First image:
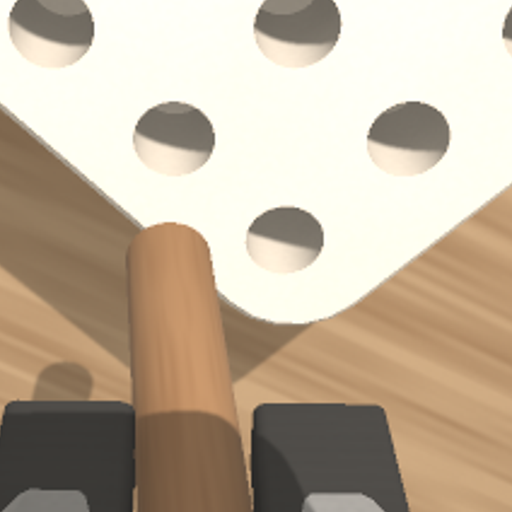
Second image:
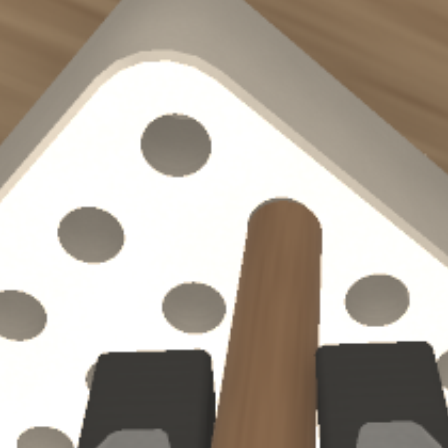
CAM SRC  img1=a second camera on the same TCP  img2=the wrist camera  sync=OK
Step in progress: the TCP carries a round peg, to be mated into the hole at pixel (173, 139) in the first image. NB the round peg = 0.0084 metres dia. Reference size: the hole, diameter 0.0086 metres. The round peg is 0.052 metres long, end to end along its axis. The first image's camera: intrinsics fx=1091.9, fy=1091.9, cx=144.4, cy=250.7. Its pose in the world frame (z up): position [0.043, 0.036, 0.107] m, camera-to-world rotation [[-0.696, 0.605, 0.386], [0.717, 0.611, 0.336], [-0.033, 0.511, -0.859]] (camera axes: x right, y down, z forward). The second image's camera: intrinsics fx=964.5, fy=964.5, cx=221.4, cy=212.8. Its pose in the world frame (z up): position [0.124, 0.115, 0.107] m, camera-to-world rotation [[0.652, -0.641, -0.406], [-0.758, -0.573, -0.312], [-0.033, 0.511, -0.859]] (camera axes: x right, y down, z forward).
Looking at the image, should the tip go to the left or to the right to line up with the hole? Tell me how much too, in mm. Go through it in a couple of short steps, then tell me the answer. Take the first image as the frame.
Tip at [168, 258], hole at [173, 139]
Gap along the axis ≈ 12.8 mm
Pushed straight in, it lands at [170, 197]
Its miss has a component of 2.5 px to the left
Scale that way ≈ 9.35 px/mm
Offset = 2.5 / 9.35 = 0.3 mm
So: 0.3 mm right
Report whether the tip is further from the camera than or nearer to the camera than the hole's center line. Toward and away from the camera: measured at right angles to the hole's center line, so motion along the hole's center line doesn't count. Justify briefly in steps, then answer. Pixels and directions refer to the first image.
The first image: tip at [168, 258], hole at [173, 139]
The second image: tip at [284, 233], hole at [281, 226]
Let g be the gap along the axis, d the offset away from the first image's camera, and s the offset to the right in the first image
s ≈ -0.3 mm
In the first image it looks 11.7 mm out along the axis: 0.42 g + 0.91 d = 11.7
In the second image it looks 0.8 mm out along the axis: 0.52 g - 0.85 d - 0.01 s = 0.8
Solving: g = 12.9 mm, d = 6.9 mm
So: further
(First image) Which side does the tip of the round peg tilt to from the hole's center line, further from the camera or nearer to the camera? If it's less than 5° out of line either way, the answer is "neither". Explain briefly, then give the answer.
Tip at [168, 258]
30 mm back along its center line: [191, 476]
If it were straight, that would be at [162, 465]
The difference has a component of 10.4 px further from the camera
At about 10.07 px/mm, that's 10.4 / 10.07 = 1.0 mm
Its tail end leans asin(1.0 / 30) = 2° that way, so its tip points nearer to the camera
So: neither
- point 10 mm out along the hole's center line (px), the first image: [172, 183]
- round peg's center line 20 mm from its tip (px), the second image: [274, 339]
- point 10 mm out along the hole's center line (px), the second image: [282, 270]
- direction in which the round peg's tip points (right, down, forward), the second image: [0.11, -0.48, 0.87]
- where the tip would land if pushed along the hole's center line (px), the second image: [282, 178]
